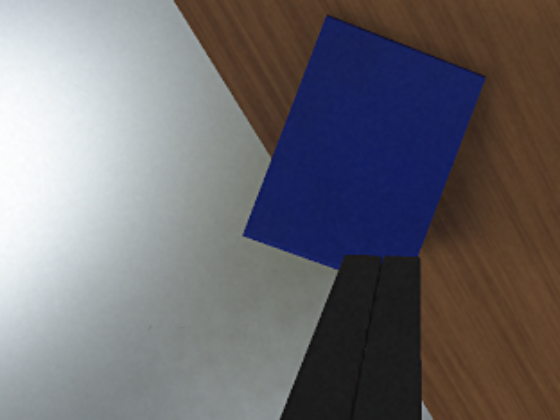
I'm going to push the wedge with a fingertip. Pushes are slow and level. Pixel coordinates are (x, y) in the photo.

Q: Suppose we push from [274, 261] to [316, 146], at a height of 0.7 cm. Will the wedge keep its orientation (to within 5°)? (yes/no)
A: no
